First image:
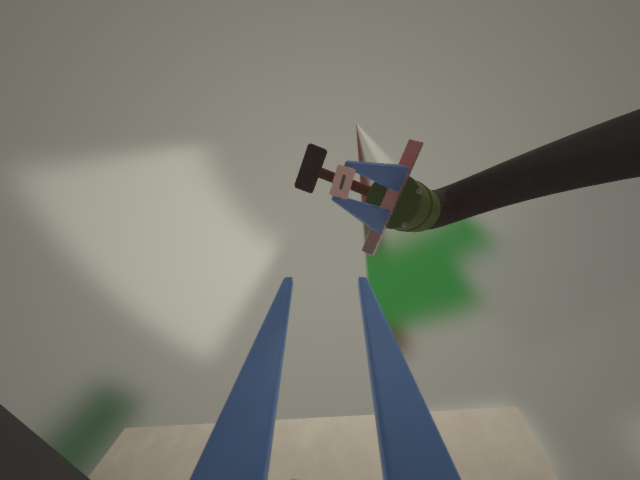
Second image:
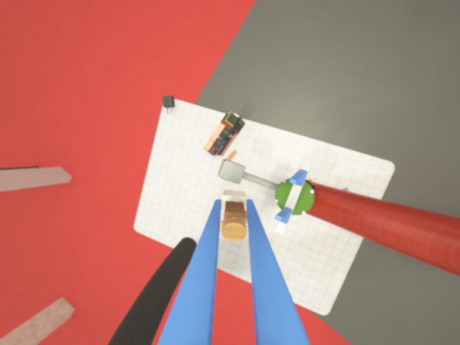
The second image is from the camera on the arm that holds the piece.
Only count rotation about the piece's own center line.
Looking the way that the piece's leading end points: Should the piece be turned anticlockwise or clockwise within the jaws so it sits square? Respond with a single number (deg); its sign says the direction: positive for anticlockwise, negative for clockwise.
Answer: 5
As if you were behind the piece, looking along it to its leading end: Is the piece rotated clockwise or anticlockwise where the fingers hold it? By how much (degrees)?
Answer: 5° clockwise
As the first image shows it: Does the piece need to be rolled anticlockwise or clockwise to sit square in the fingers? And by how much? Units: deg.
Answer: 5° clockwise
